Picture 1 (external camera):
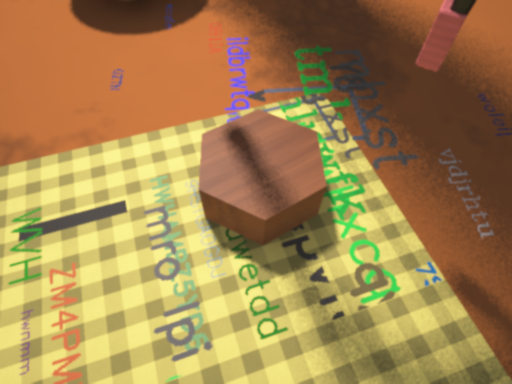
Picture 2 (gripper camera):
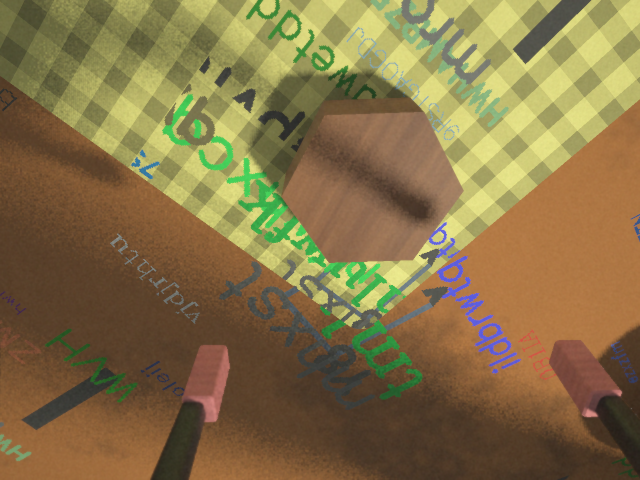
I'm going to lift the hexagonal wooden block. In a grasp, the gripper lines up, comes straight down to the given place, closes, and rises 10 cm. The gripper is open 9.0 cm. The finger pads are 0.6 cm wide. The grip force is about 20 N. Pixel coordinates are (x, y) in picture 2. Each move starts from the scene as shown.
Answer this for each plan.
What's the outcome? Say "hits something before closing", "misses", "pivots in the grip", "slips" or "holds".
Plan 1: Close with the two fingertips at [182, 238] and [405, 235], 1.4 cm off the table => hits something before closing
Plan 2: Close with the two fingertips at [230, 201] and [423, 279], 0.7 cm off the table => slips
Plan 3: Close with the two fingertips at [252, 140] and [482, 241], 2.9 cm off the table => misses
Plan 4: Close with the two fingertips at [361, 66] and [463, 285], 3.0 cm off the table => misses
